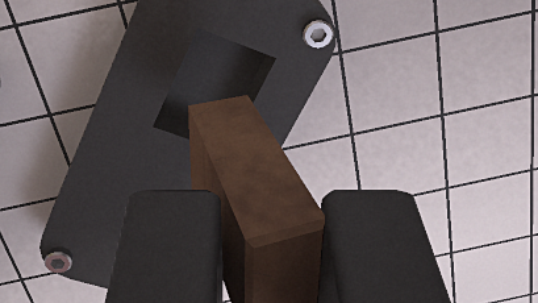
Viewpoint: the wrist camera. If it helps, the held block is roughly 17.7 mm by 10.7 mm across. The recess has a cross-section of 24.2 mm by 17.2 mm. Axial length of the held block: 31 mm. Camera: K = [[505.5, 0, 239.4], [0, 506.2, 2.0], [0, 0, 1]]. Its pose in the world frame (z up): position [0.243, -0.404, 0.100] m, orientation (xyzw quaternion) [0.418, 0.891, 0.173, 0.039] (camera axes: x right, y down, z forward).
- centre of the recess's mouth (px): (213, 93)
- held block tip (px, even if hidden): (217, 139)
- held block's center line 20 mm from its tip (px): (255, 221)
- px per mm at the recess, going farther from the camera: 4.3
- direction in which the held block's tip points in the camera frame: [-0.32, -0.35, 0.88]
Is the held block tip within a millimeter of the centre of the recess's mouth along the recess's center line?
no
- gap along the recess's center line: 13.7 mm
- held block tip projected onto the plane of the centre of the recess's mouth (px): (215, 100)
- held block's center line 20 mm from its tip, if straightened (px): (222, 222)
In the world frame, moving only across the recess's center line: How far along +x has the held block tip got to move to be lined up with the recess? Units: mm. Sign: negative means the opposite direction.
-1.1
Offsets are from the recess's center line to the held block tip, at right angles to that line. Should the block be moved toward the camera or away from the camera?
toward the camera
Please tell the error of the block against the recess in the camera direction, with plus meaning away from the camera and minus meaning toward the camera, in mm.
+1.7 mm
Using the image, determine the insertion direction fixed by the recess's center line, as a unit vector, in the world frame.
[0.00, 0.00, -1.00]
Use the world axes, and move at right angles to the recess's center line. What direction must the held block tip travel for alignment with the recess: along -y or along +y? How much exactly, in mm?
1.4 mm -y
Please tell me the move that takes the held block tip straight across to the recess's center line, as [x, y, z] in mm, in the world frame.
[-1.1, -1.4, 0.0]
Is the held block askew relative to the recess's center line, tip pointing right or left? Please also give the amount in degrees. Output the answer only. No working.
14 deg left
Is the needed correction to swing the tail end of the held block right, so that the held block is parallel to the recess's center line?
no
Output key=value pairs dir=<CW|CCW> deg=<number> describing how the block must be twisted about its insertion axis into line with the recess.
dir=CW deg=25
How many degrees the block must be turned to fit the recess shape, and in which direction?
25° clockwise
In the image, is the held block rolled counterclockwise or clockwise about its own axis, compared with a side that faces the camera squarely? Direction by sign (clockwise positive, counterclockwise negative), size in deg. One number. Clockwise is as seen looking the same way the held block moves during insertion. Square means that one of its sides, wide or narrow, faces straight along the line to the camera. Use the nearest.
20
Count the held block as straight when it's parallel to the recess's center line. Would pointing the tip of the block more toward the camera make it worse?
Yes
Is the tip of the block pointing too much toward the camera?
Yes
